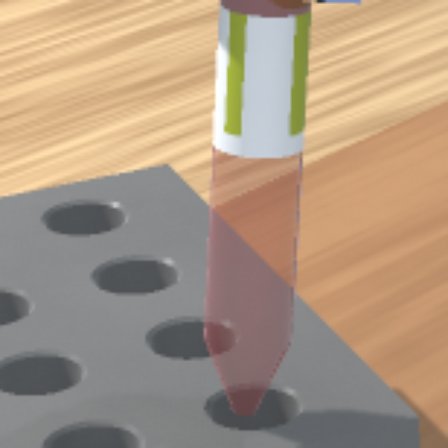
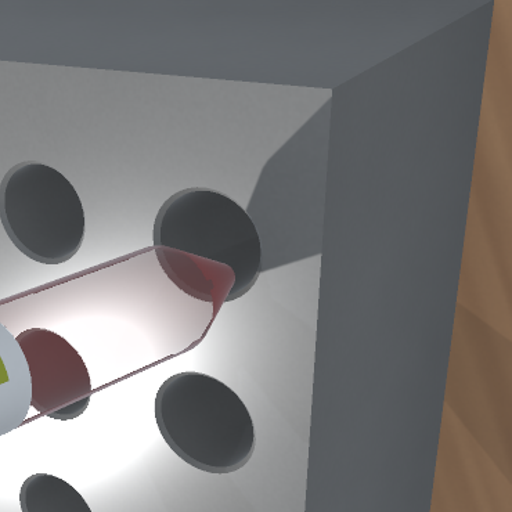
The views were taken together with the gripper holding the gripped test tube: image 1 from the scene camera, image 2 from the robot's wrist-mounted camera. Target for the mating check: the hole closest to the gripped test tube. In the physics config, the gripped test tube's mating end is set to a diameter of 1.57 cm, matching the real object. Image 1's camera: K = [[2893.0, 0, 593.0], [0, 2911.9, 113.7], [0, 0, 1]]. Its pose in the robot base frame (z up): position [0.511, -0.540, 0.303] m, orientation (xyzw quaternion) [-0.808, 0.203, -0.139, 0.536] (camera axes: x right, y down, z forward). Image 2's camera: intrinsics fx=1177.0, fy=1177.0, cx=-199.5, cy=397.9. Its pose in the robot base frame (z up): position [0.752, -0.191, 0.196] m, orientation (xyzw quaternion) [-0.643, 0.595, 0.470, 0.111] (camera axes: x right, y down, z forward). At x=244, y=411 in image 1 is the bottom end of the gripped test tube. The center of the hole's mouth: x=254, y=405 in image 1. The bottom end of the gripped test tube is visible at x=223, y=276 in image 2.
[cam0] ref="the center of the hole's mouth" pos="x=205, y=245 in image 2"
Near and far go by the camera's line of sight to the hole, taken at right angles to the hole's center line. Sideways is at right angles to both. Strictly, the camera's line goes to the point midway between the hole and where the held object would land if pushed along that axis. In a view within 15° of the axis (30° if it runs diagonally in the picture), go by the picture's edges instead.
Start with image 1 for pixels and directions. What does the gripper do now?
Tilt the gripped test tube's back end 5° to the left and 5° toward the viewer, pivoting on its leading end. Shift the gripped test tube 2 mm to the right and 5 mm away from the viewer. Then slide it straight in.
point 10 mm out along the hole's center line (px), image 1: x=252, y=356
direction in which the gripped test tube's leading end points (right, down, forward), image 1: [-0.08, 0.95, 0.29]
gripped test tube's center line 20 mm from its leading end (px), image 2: x=137, y=311
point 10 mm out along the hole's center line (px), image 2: x=167, y=270
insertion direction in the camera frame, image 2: [0.74, -0.42, 0.53]
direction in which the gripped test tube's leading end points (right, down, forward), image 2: [0.78, -0.29, 0.55]
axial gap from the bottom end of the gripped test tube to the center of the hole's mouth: 2 mm
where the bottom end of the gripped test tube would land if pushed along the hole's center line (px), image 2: x=229, y=272
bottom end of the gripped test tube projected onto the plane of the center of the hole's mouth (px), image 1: x=244, y=419
